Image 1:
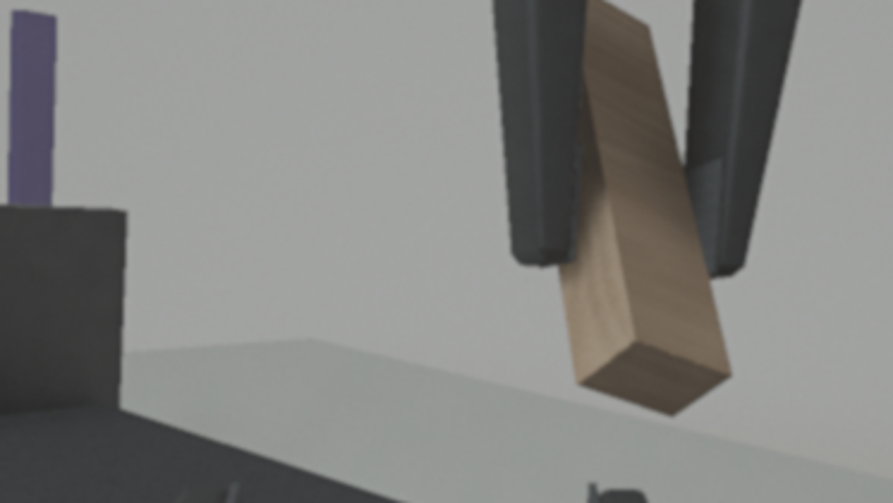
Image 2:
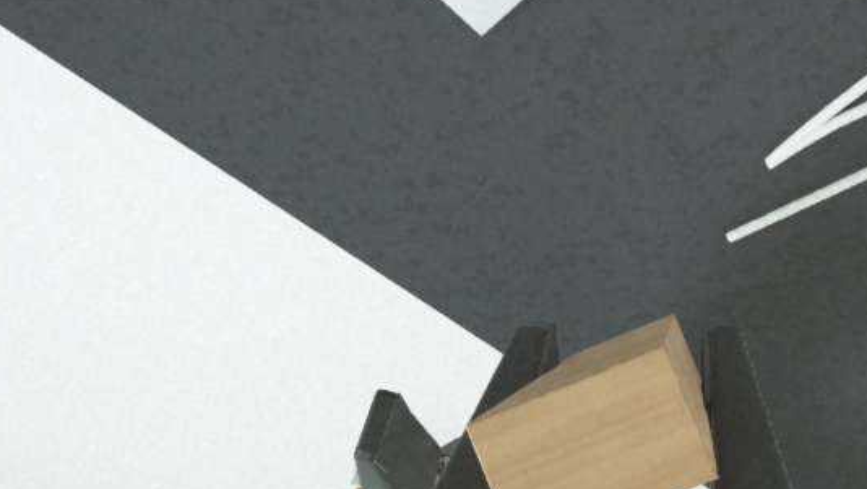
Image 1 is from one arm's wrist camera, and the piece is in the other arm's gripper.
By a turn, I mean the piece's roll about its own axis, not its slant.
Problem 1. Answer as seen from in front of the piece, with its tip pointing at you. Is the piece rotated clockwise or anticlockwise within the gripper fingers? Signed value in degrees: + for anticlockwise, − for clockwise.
-22

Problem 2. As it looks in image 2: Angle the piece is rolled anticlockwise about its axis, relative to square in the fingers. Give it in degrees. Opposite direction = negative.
22

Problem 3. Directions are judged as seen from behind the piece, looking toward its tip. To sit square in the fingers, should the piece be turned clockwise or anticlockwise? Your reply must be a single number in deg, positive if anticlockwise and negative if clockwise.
-22

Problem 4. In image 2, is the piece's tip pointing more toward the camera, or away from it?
away

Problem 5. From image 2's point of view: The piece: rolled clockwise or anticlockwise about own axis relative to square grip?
anticlockwise
